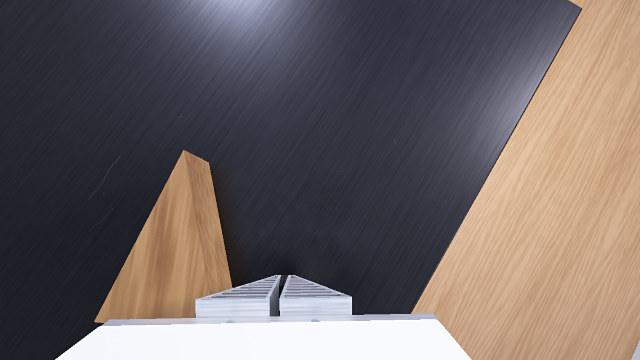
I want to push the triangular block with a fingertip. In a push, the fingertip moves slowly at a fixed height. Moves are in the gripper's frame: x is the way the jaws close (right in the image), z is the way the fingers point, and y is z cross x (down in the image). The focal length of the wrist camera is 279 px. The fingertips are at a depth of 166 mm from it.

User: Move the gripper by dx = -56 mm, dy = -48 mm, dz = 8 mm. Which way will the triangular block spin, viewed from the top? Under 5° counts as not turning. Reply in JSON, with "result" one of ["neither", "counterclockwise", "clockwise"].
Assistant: {"result": "counterclockwise"}
